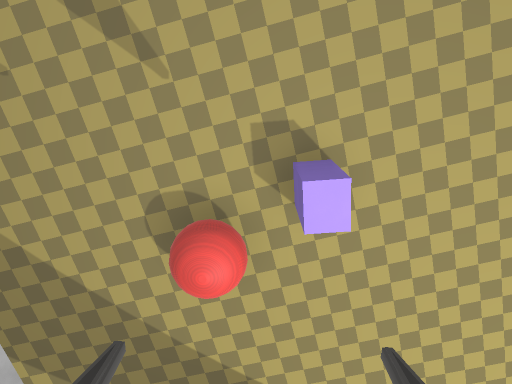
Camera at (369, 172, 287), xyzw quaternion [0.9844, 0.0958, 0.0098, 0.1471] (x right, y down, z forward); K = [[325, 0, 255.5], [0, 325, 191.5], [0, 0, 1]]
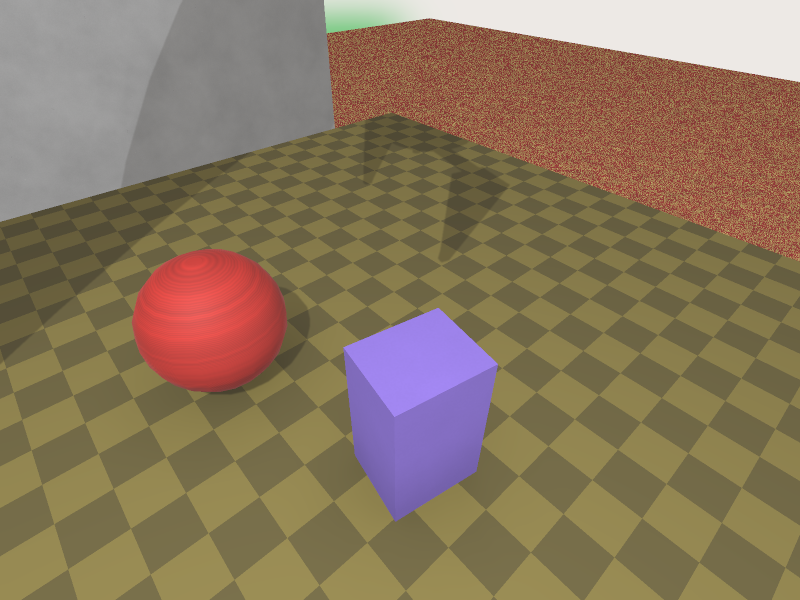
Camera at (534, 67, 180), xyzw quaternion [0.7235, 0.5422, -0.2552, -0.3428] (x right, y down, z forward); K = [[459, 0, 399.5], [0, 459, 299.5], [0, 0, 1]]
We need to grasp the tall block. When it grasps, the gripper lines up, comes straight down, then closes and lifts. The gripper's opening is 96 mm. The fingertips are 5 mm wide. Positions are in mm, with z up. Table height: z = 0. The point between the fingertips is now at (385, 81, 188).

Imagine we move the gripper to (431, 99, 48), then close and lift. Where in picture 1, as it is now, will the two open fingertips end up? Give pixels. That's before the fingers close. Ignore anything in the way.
(257, 203) and (380, 206)

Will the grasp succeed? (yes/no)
yes

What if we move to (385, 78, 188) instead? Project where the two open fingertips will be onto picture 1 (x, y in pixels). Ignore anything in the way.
(125, 351) and (378, 358)

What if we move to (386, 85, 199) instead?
(117, 362) and (400, 369)
